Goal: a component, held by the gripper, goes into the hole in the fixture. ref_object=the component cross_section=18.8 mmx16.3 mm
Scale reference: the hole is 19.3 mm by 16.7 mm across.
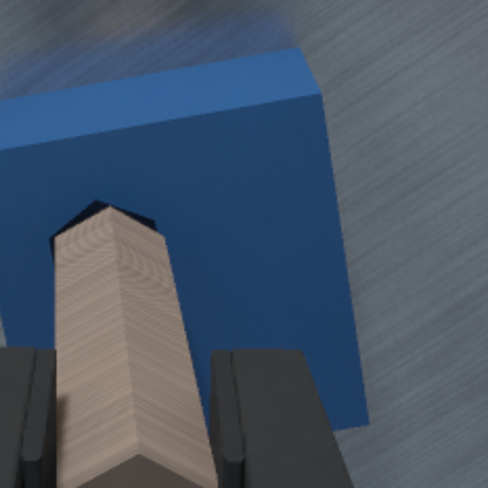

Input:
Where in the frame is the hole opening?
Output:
(107, 258)

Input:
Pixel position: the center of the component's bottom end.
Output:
(109, 266)

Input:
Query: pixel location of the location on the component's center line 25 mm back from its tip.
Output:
(115, 319)

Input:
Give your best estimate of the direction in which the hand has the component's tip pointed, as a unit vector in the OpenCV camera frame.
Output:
[-0.06, -0.34, 0.94]

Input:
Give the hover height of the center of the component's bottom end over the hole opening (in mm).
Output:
7.4 mm

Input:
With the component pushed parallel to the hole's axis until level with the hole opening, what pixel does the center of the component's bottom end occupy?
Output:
(110, 251)

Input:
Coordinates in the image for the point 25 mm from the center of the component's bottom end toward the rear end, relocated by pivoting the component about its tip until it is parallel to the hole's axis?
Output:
(106, 321)

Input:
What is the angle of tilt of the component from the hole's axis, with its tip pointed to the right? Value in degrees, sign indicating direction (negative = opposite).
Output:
-3

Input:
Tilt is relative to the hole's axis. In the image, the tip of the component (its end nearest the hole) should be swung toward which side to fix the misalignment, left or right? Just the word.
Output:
right

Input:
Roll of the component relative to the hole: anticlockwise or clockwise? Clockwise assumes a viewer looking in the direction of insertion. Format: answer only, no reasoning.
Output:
clockwise

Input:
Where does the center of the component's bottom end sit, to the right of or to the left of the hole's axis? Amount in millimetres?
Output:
right, 0.4 mm

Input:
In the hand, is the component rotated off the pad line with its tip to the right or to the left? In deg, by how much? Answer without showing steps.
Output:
left, 3°

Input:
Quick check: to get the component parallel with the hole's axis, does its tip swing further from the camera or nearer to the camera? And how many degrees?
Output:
nearer, 1°

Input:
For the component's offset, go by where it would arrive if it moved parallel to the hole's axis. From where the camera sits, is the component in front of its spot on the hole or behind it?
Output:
in front

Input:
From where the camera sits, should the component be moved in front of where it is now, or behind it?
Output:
behind
